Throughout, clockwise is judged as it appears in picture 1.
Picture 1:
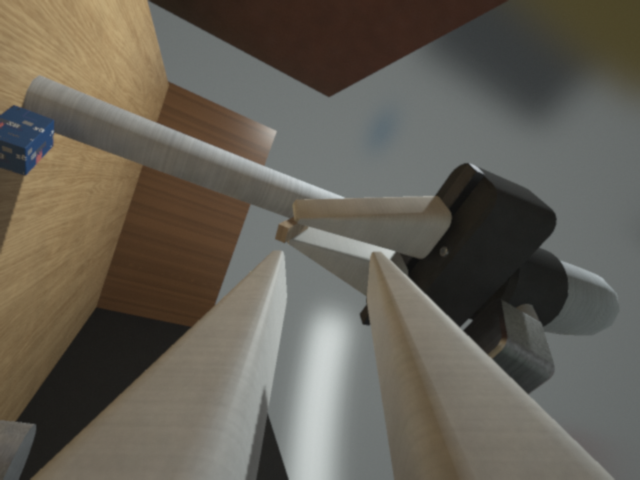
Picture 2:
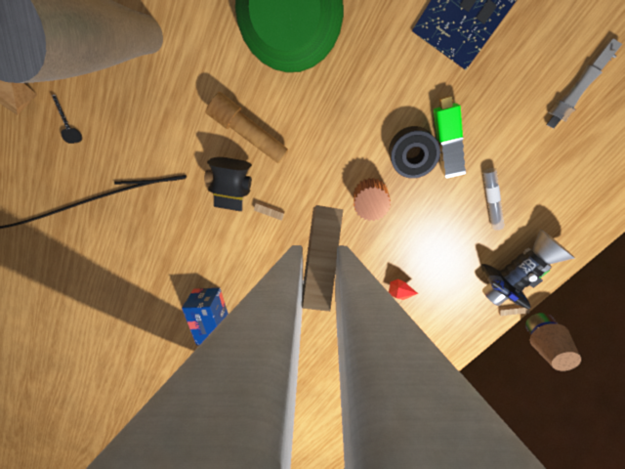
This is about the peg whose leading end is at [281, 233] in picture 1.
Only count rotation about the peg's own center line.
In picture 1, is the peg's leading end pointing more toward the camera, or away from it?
Toward

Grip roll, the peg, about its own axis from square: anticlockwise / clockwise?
Anticlockwise
